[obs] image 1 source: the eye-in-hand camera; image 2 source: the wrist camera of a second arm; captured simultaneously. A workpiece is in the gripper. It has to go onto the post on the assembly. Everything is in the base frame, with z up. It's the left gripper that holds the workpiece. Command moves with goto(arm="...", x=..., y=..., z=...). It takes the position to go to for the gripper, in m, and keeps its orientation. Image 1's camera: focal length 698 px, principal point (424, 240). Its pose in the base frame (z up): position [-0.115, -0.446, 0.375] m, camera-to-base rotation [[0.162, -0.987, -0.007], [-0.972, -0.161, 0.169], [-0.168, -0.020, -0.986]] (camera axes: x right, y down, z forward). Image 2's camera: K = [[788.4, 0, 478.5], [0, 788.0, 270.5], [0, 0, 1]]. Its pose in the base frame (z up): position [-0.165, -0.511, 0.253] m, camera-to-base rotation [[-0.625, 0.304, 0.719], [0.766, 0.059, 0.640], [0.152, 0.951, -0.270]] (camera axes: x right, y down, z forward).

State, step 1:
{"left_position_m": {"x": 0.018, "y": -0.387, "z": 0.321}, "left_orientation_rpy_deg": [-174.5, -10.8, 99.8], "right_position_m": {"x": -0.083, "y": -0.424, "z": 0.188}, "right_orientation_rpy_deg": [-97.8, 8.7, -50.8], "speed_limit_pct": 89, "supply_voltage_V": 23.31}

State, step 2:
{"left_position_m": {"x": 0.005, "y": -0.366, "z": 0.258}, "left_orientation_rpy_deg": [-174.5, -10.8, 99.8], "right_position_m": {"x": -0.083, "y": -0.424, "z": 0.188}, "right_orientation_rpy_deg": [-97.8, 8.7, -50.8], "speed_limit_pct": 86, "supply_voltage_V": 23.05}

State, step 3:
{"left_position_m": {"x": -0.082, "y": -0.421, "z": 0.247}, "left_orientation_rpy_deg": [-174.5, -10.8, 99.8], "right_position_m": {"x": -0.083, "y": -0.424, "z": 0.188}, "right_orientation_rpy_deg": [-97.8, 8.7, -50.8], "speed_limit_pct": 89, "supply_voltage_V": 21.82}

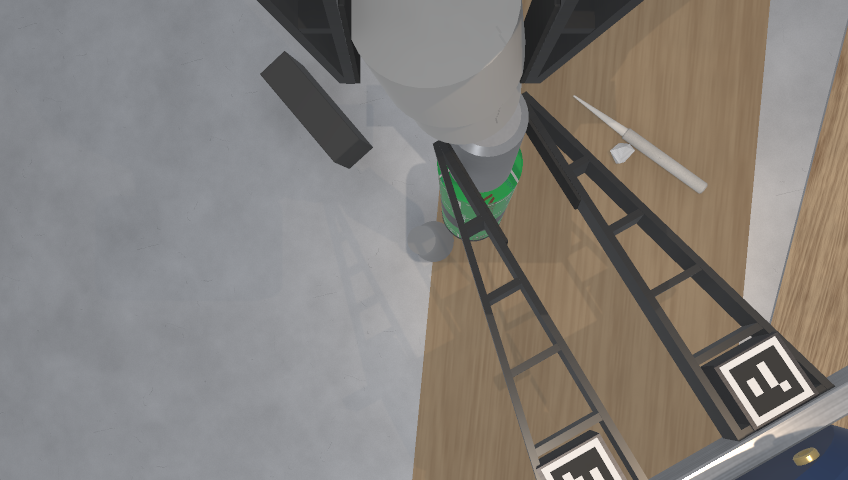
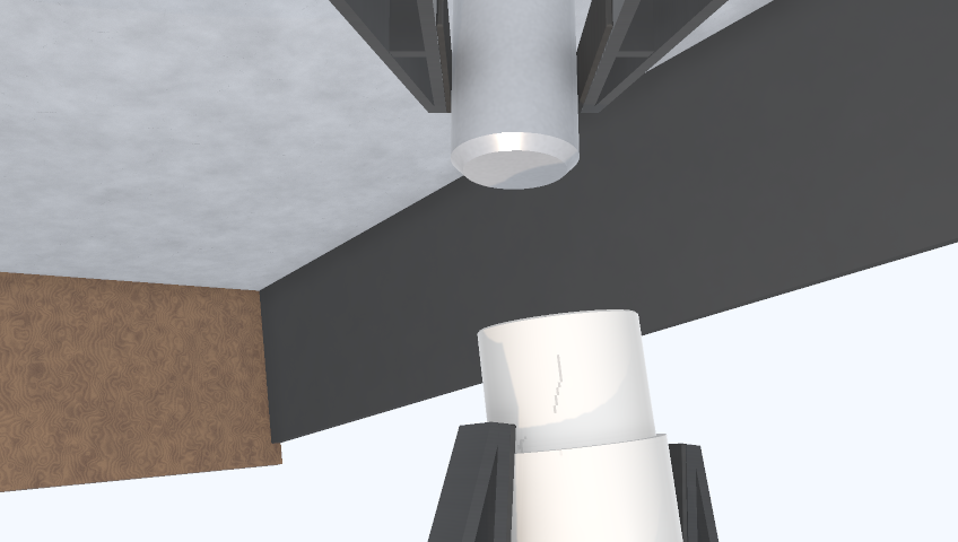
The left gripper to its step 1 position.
goto(arm="left", x=0.018, y=-0.387, z=0.321)
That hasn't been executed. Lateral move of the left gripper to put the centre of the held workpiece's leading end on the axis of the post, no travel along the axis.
goto(arm="left", x=-0.079, y=-0.427, z=0.246)
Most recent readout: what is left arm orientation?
[-174.5, -10.8, 99.8]
